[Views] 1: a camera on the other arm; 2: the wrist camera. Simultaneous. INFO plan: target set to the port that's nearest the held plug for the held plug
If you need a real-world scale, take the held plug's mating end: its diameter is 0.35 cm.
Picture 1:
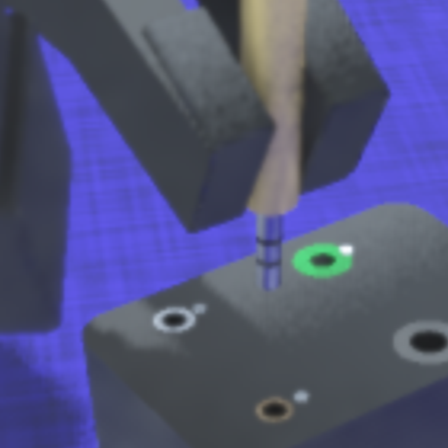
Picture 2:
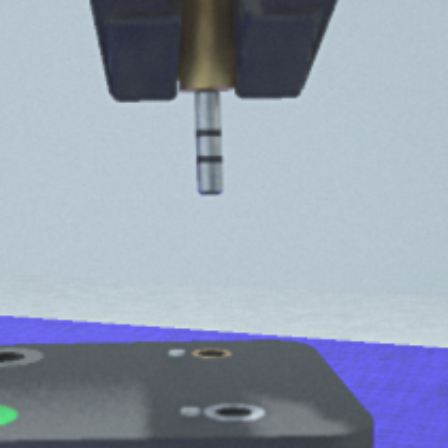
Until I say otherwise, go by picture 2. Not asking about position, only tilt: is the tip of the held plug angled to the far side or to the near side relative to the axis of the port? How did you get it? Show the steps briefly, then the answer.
If it were straight, the held plug would be seen about 86° from end-on
It's seen about 90° from end-on
Its upper end leans 90 - 86 = 4° to the far side, so its tip points to the near side
=> near side
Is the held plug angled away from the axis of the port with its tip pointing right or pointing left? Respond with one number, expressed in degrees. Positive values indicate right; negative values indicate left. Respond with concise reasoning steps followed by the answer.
Tip at (210, 194)
20 mm back along its center line: (205, 45)
If it were straight, that would be at (208, 43)
The difference has a component of 2.9 px left
At about 7.58 px/mm, that's 2.9 / 7.58 = 0.4 mm
Its upper end leans asin(0.4 / 20) = 1° that way, so its tip points right
=> 1
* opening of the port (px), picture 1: (274, 410)
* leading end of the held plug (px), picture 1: (268, 285)
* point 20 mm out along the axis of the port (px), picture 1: (269, 295)
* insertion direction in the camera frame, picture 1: [0.03, 0.74, 0.67]
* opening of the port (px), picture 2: (211, 353)
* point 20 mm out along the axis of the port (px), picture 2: (210, 207)
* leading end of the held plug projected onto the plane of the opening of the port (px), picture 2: (212, 353)
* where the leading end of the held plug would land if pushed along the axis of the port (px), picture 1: (274, 410)
